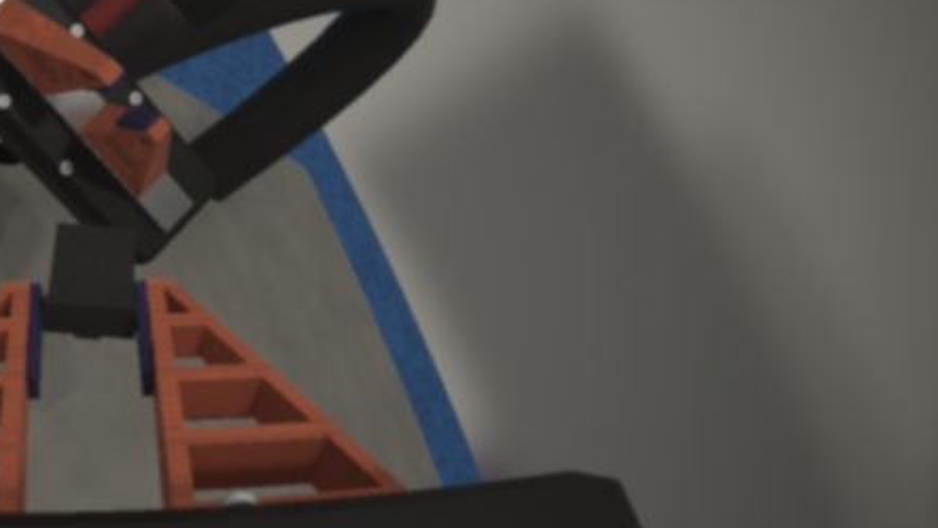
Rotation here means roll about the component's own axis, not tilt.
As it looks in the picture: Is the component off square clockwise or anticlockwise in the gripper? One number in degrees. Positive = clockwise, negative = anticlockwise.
6
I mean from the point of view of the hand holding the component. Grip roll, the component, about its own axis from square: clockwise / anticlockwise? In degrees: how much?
clockwise, 6 deg
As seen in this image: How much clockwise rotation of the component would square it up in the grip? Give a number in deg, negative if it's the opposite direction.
-6
